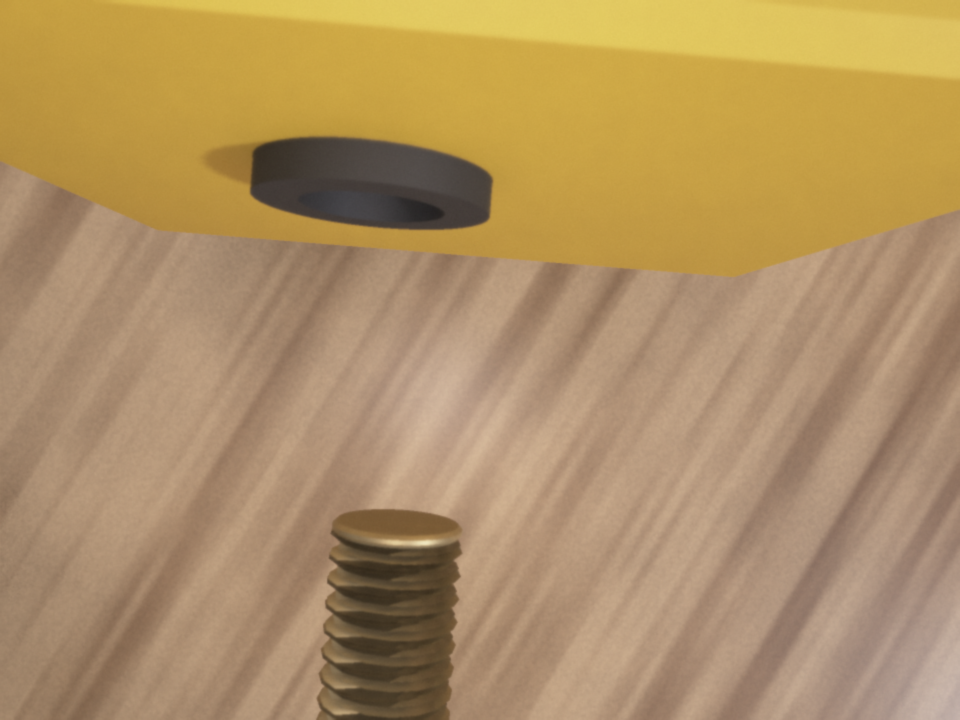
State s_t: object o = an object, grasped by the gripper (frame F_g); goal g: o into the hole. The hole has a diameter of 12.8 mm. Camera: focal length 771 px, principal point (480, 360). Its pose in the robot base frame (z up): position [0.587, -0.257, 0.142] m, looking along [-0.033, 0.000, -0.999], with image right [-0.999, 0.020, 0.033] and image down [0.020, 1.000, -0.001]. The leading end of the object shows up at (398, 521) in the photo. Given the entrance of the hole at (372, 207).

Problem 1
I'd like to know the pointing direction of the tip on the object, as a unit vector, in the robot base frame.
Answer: [-0.10, -1.00, 0.00]
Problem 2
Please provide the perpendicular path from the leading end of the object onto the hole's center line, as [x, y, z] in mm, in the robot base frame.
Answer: [4.3, -0.4, 0.8]
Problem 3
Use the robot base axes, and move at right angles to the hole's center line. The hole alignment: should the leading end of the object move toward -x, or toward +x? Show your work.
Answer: Move to the right ≈ -4.4 mm, along [-0.99, 0.10, -0.09]
Move further from the camera ≈ -0.4 mm, along [0.09, -0.01, -1.00]
x: -4.4 × -0.99 + -0.4 × 0.09 = 4.3 mm
So: +x
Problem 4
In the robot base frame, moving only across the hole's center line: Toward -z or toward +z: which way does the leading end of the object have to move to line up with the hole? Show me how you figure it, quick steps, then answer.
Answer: Move to the right ≈ -4.4 mm, along [-0.99, 0.10, -0.09]
Move further from the camera ≈ -0.4 mm, along [0.09, -0.01, -1.00]
z: -4.4 × -0.09 + -0.4 × -1.0 = 0.8 mm
So: +z
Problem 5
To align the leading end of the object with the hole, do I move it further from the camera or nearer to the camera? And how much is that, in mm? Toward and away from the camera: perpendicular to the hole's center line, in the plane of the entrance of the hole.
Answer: 0.4 mm nearer
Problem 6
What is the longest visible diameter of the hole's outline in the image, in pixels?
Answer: 147
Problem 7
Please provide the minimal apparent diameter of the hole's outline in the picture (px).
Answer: 27
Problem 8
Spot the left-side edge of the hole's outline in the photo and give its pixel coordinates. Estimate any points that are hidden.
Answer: (298, 200)
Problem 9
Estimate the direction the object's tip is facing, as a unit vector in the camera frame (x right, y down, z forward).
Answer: [0.08, -1.00, 0.00]
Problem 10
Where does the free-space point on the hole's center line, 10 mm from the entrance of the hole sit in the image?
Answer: (363, 321)
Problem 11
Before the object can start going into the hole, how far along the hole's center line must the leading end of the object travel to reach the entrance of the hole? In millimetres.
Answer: 27.5 mm
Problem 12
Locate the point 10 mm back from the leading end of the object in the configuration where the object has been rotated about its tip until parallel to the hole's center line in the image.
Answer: (389, 633)
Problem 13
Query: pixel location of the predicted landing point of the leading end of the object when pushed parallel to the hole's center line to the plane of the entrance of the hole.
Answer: (421, 213)
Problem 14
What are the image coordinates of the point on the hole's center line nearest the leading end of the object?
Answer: (348, 519)
